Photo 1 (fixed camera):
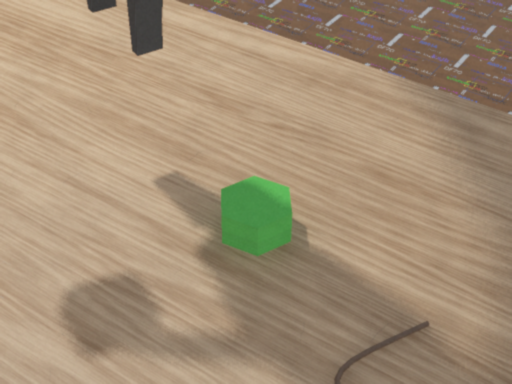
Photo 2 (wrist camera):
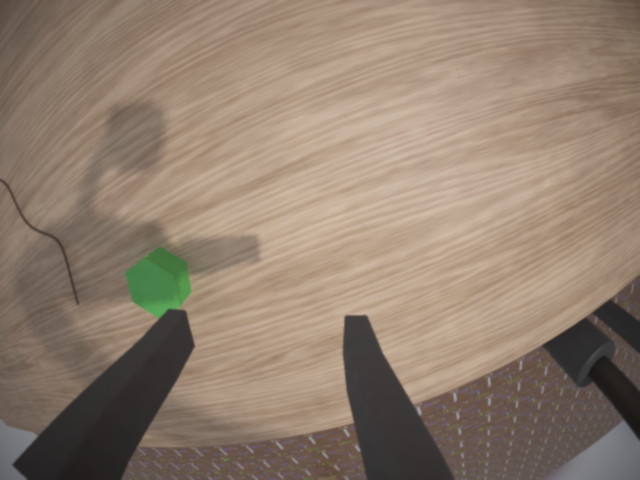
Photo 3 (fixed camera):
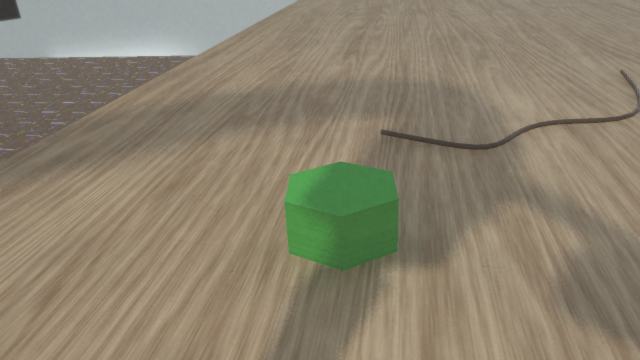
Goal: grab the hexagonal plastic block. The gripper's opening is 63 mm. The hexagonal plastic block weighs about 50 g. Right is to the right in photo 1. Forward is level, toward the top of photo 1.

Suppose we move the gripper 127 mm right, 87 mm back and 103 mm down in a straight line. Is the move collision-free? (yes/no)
no
